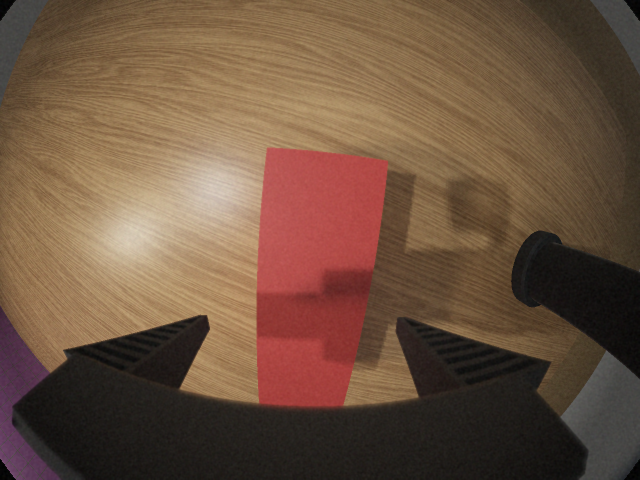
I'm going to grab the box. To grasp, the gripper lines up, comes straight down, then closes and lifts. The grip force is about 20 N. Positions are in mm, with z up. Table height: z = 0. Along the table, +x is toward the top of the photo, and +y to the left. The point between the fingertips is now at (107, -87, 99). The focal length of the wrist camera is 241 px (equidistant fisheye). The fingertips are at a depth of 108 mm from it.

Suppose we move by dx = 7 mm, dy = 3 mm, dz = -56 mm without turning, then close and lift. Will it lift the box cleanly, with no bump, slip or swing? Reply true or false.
true
